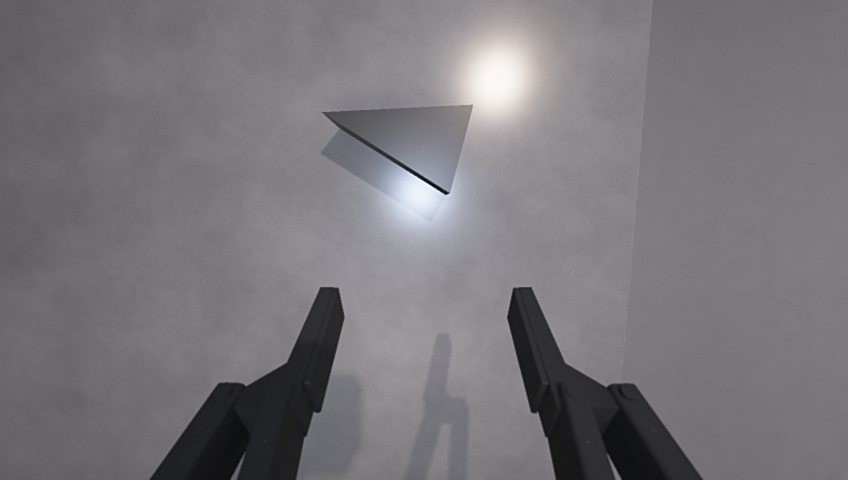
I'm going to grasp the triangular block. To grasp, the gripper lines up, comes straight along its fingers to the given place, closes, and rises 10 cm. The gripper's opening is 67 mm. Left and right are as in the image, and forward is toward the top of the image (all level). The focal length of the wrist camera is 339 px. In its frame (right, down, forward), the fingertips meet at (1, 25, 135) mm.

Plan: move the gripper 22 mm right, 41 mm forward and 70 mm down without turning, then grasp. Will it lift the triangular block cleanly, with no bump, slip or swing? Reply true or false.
false

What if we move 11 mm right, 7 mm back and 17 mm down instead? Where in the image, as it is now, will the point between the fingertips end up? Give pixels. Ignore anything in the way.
(449, 307)

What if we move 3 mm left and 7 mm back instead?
(417, 318)

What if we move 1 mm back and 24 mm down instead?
(425, 290)

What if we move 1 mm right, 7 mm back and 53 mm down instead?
(427, 287)

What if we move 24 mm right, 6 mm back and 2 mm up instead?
(485, 317)

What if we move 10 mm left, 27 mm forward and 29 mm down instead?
(404, 230)

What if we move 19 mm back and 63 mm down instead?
(425, 303)

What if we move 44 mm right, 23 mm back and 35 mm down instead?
(513, 327)
